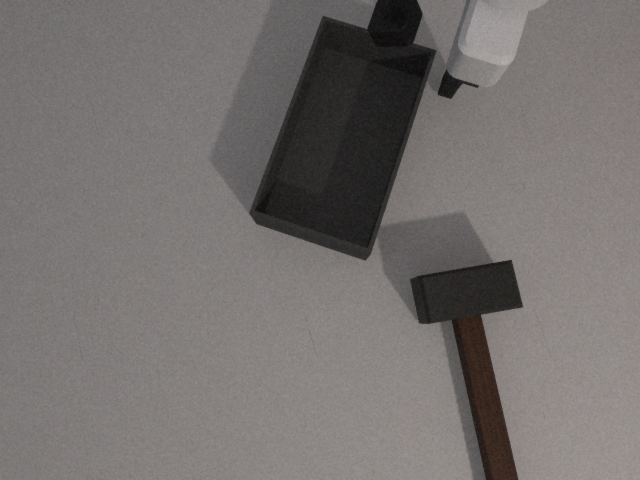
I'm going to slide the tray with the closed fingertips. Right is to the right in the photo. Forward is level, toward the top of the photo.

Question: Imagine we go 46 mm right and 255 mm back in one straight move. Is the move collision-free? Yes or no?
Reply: No
